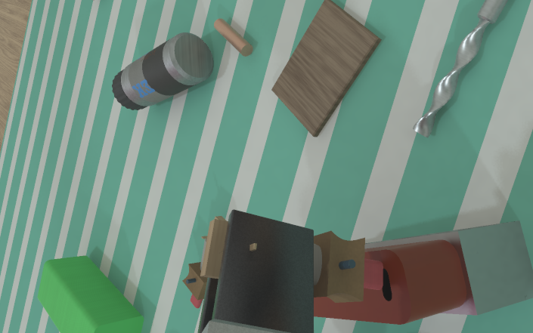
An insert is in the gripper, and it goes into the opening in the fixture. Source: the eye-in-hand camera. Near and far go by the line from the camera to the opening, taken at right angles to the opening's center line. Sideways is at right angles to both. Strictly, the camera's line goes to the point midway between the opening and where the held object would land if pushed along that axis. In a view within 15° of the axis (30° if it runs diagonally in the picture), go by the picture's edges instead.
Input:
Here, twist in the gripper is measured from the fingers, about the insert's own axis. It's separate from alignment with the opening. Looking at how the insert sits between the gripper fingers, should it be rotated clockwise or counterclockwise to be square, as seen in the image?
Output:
Counterclockwise
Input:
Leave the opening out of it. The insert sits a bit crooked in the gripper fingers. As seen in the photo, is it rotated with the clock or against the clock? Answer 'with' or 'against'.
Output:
with
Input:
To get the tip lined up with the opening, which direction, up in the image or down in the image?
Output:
down
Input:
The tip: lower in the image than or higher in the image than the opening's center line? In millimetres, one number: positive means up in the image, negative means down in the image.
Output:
2.7
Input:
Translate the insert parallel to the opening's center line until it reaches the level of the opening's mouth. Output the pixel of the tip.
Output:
(383, 274)
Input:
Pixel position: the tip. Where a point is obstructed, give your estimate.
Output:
(380, 275)
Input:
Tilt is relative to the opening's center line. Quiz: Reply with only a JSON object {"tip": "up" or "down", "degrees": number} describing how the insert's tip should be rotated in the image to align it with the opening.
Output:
{"tip": "up", "degrees": 17}
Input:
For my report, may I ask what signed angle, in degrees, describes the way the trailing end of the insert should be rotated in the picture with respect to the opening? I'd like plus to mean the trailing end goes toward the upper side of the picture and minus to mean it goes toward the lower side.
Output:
-17°
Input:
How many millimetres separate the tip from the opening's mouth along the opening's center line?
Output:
1.2 mm
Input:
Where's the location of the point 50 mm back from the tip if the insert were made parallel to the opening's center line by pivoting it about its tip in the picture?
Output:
(218, 311)
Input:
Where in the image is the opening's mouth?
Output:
(385, 284)
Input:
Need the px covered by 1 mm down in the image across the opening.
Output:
3.6
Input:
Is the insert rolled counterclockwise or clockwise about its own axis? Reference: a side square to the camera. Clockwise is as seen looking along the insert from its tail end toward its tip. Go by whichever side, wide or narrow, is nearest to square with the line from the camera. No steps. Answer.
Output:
counterclockwise
